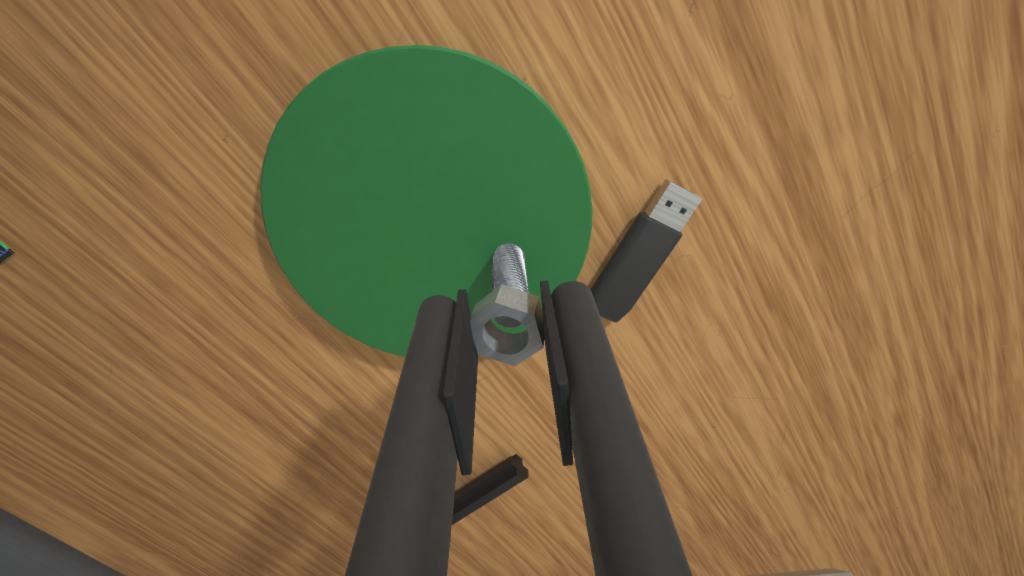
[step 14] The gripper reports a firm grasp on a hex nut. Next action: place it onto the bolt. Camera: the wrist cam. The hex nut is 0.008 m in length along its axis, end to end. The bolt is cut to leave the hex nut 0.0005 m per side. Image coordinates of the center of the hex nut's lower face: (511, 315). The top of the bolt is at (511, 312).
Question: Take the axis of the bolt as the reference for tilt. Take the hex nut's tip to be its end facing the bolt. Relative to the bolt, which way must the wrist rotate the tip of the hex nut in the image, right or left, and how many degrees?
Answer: Left, 11 degrees
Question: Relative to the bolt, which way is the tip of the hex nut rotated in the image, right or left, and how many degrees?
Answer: Right, 11 degrees
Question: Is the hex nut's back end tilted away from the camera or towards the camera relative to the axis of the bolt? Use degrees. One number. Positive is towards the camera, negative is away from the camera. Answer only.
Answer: -2
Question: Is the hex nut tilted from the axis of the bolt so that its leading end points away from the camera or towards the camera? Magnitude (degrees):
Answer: 2 degrees towards
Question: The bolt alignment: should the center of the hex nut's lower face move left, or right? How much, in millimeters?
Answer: 0.0 mm
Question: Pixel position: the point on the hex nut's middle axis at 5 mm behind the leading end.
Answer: (507, 327)
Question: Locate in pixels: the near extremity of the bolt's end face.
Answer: (510, 295)
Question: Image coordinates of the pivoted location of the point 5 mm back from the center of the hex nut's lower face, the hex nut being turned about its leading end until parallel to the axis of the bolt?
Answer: (511, 326)
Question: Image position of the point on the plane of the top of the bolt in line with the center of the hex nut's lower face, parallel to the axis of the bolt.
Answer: (511, 312)
